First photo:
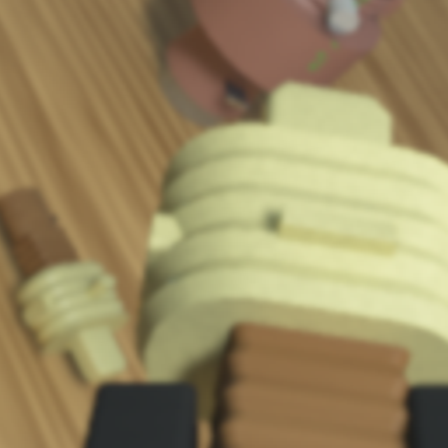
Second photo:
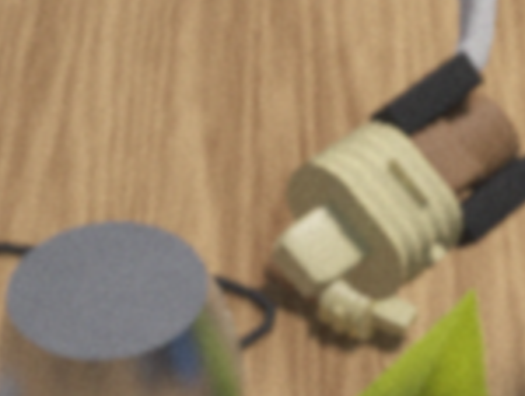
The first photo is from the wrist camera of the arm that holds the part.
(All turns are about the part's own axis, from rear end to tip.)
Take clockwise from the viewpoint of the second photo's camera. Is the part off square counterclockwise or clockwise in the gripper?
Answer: Counterclockwise

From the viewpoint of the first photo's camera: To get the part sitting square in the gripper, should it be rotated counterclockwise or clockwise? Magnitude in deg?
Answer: 10 deg counterclockwise

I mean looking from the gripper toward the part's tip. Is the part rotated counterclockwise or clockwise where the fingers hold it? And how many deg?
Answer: 10 deg clockwise

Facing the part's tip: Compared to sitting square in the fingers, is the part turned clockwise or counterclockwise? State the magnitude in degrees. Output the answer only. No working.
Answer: 10 deg counterclockwise

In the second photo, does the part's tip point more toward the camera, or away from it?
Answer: Toward
